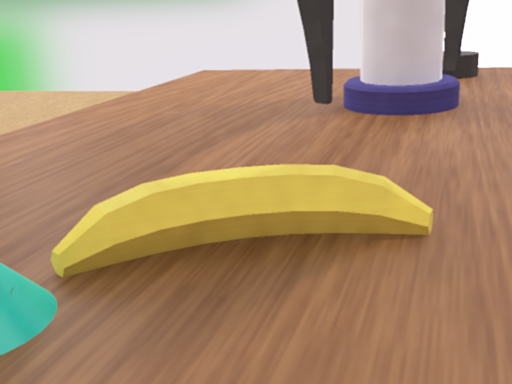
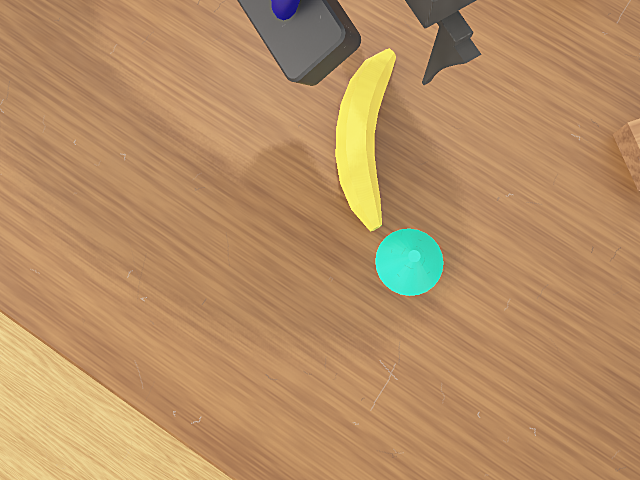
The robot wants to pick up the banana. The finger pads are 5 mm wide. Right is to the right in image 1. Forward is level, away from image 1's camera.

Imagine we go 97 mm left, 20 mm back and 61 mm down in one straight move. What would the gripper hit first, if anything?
The banana
